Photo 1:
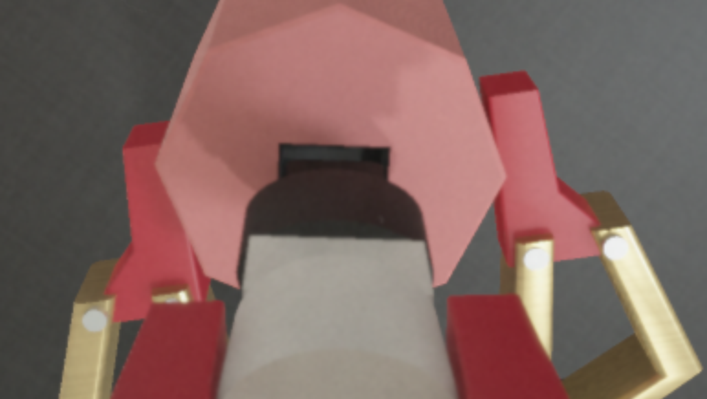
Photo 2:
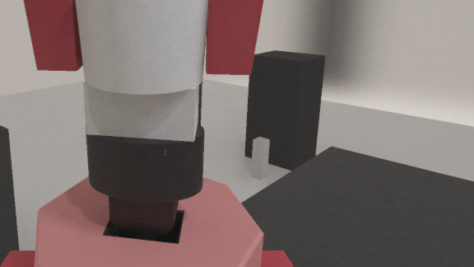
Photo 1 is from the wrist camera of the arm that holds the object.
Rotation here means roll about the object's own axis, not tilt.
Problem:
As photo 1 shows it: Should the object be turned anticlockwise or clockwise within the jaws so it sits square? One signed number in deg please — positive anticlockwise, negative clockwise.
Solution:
+3.5
